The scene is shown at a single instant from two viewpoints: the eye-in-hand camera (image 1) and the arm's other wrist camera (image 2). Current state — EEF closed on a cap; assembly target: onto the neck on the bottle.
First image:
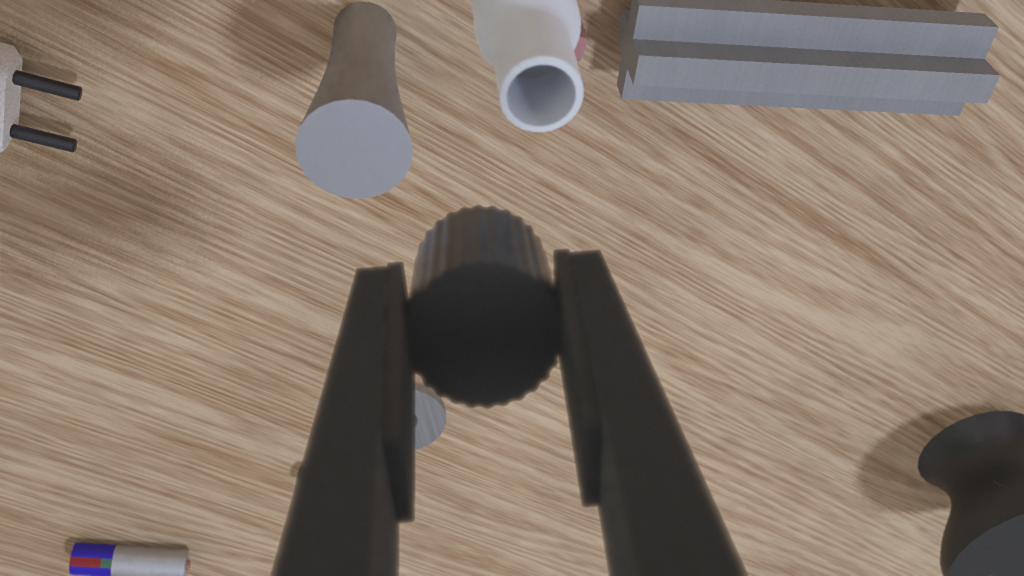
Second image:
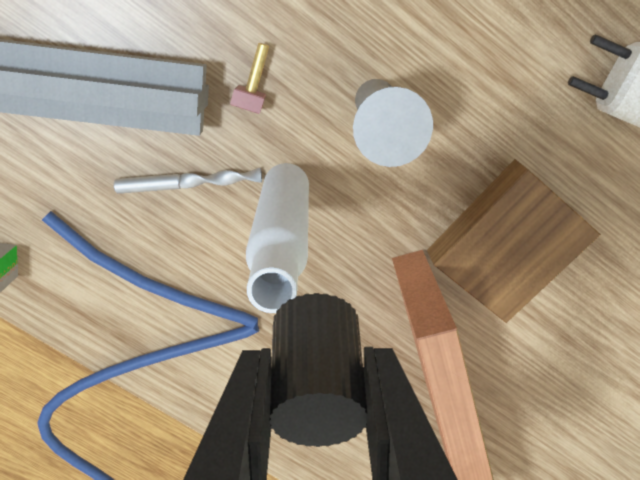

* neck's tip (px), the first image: (541, 96)
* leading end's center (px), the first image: (481, 269)
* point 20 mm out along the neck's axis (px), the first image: (552, 154)
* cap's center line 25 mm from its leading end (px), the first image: (483, 327)
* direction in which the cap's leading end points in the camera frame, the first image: [-0.04, -0.34, 0.94]
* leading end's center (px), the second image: (315, 322)
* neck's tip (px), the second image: (271, 291)
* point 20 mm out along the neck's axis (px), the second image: (267, 322)
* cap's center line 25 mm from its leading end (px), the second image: (318, 408)
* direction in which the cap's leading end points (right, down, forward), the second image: [-0.02, -0.67, 0.74]
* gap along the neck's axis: 38 mm
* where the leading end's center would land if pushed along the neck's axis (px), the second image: (315, 262)
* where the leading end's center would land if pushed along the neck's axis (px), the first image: (471, 145)
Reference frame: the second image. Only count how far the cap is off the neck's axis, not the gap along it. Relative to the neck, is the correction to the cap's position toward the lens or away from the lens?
Away from the lens
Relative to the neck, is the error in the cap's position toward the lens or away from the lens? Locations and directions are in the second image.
Toward the lens
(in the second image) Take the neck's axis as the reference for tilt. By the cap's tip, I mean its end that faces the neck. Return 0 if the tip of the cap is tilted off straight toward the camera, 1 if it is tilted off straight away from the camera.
0
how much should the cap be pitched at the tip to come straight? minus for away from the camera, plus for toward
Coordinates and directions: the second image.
-20.7°
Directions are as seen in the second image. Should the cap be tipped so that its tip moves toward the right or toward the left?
Its tip should move toward the right.
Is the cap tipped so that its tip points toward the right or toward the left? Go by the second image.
Its tip points toward the left.
